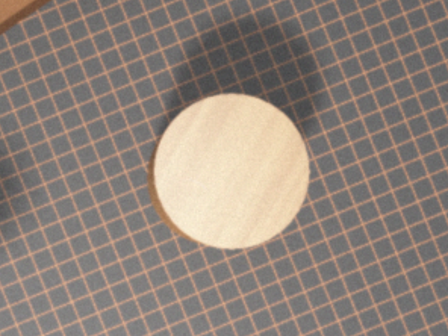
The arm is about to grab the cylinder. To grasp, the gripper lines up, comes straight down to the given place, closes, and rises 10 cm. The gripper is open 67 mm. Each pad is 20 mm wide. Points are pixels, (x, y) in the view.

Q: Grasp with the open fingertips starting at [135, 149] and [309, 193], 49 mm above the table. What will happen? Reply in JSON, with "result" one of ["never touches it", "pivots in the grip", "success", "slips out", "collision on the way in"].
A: {"result": "success"}
